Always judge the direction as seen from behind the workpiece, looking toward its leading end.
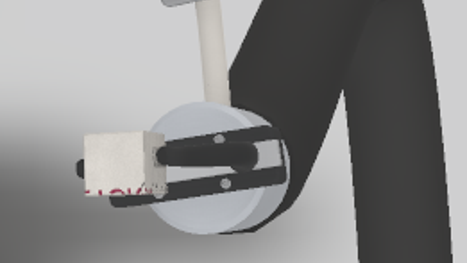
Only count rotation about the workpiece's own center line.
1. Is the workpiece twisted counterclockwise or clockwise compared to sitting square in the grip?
Counterclockwise
